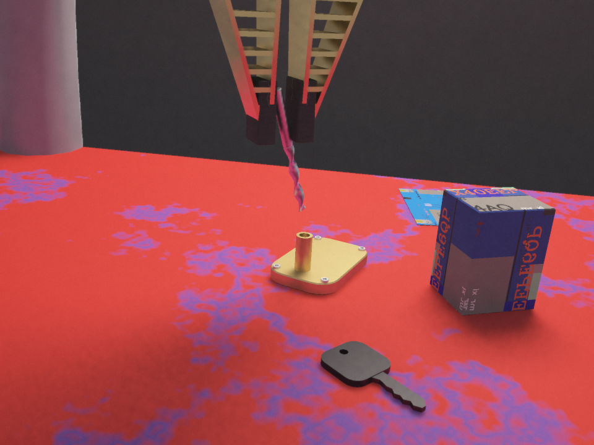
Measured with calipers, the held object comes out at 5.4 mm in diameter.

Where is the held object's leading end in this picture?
(301,209)
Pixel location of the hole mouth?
(304,235)
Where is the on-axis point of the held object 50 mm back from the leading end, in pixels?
(283,124)
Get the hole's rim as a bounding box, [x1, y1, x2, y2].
[299, 233, 309, 237]
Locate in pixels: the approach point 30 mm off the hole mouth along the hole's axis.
(307,182)
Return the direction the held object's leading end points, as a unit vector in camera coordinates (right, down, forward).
[0.19, 0.84, 0.51]
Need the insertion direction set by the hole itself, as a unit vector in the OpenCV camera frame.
[-0.05, 0.93, 0.36]
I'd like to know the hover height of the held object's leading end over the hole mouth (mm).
12.8 mm
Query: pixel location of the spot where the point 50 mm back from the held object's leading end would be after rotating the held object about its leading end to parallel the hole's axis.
(307,117)
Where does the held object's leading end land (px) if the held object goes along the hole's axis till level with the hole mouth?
(300,231)
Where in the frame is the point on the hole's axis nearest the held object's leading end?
(305,212)
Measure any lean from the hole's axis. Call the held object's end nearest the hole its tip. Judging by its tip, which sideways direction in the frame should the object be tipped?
Left
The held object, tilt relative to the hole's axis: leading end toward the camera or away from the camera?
away
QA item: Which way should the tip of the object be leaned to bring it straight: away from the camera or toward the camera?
The tip should be leaned 11° toward the camera.
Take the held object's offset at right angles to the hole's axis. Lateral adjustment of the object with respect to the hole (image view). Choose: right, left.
Right
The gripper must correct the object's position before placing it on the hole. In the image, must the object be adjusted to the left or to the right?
To the right
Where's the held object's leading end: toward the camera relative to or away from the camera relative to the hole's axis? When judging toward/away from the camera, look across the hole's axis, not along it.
away
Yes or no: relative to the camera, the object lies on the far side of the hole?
Yes
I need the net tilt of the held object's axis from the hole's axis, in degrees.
17°
